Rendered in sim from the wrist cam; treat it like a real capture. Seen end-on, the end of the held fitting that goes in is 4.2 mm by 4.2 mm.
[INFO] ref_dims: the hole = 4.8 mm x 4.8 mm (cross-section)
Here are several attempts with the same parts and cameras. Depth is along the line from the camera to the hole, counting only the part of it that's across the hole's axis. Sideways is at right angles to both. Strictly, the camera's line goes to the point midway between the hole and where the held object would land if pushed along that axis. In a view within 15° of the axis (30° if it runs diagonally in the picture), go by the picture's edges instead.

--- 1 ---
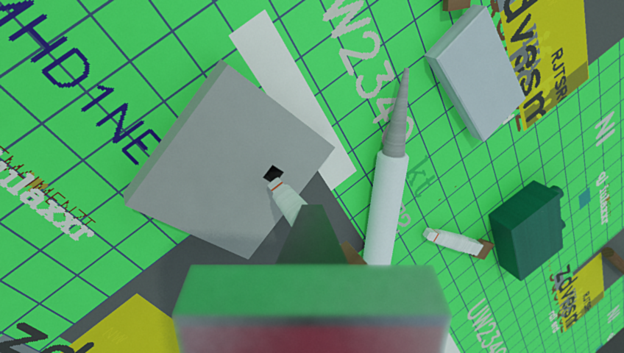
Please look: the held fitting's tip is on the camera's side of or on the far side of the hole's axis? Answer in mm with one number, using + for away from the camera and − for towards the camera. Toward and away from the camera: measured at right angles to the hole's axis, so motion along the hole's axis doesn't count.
+1.0
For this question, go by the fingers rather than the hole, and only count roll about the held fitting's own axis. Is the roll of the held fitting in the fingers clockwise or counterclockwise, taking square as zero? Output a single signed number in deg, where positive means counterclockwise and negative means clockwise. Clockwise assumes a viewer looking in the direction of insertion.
+29.2
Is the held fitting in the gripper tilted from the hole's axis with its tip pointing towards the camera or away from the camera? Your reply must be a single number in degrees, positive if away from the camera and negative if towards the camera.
-0.1
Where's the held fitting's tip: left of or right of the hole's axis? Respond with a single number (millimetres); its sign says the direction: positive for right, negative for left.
-1.5
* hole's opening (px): (273, 174)

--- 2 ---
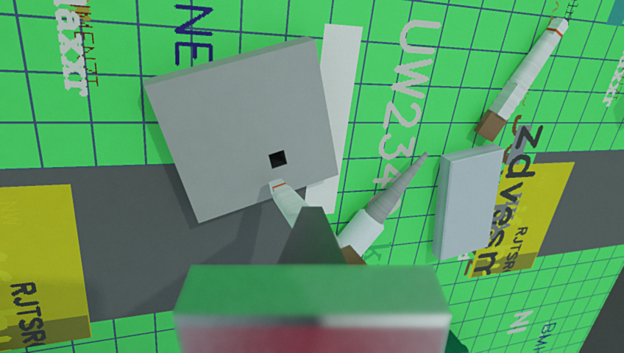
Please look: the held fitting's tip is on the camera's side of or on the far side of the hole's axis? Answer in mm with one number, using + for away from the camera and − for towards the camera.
+5.1
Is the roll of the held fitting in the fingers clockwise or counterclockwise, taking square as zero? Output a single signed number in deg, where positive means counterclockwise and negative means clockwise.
+8.1
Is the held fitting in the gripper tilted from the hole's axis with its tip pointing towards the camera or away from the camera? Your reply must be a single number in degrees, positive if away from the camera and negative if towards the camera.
-3.4
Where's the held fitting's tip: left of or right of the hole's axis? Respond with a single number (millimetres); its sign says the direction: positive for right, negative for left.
-5.0
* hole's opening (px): (277, 159)

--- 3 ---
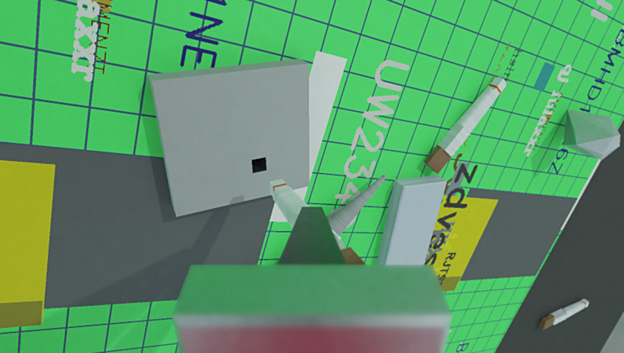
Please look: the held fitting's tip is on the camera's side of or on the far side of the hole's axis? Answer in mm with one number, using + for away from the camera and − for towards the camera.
0.0
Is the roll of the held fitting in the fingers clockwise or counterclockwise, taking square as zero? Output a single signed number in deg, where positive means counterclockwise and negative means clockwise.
0.0
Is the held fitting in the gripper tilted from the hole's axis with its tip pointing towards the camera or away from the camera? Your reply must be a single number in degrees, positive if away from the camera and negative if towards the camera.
0.0
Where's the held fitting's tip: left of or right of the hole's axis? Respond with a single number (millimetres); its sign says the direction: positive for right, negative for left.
0.0
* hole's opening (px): (259, 165)

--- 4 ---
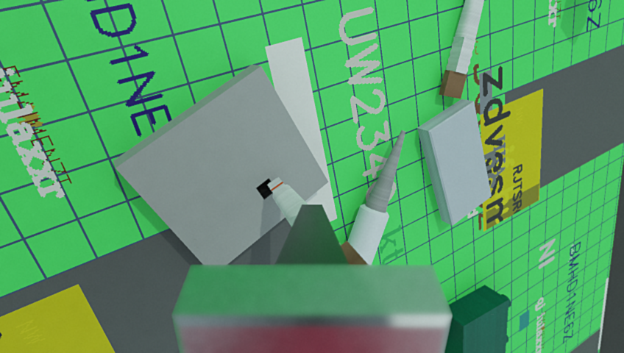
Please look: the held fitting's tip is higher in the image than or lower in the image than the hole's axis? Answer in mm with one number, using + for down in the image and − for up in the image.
-1.9
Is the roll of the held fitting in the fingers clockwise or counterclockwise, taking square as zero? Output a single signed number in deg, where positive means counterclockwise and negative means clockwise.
+26.4
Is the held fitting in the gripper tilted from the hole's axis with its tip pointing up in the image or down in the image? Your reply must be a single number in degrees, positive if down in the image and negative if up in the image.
-8.3
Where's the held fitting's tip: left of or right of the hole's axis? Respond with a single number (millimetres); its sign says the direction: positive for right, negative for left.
+2.2
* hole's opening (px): (266, 188)

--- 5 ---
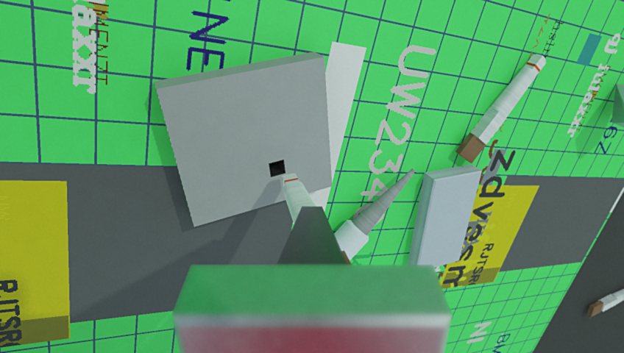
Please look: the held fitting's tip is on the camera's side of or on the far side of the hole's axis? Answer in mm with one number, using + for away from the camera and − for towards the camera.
+2.0
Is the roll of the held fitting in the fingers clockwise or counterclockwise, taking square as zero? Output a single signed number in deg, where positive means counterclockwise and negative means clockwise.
+4.2
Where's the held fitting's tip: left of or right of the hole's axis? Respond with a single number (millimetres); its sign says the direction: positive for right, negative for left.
+1.0
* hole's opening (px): (277, 168)

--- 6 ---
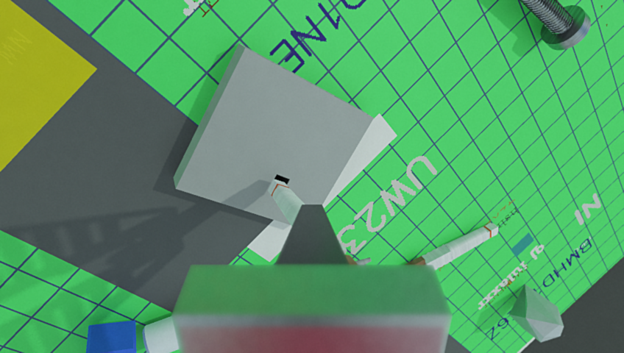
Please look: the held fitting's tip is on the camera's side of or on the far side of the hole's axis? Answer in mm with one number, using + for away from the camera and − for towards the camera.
-2.6
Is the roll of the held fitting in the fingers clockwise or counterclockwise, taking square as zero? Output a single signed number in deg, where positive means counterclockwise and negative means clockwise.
-30.2
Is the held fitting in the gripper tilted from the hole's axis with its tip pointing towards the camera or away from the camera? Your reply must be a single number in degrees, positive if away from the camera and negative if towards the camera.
-2.2
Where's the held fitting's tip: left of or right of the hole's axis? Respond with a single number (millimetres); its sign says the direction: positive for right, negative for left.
-1.6
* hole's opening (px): (279, 183)

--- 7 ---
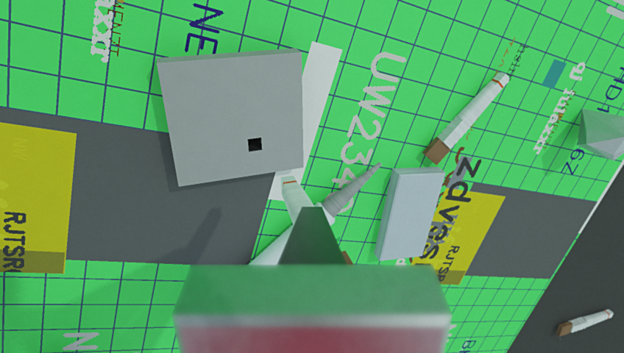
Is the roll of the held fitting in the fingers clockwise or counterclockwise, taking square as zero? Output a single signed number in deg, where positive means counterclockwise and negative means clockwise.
0.0
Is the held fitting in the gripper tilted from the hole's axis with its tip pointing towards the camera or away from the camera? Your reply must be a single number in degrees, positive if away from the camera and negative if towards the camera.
-0.7
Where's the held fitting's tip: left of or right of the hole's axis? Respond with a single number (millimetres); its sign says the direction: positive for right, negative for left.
+3.6
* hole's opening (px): (254, 144)

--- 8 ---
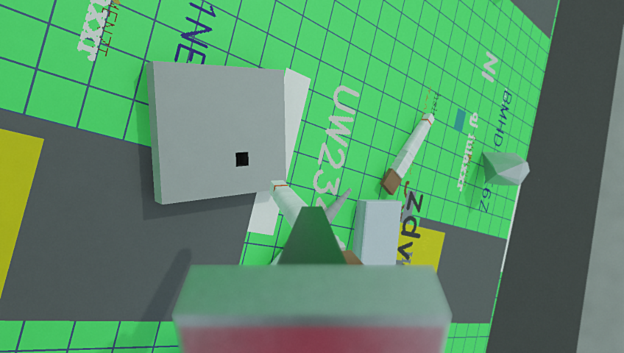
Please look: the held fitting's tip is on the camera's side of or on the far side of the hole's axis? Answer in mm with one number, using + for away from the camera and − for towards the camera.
-0.6
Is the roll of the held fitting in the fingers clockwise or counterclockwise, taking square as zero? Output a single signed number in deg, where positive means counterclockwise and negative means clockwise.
-10.0
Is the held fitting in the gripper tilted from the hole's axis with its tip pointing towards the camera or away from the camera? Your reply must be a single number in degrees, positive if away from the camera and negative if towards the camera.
+5.7
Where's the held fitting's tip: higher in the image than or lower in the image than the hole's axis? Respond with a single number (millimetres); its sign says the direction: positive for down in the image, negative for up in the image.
+6.5
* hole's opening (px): (242, 159)
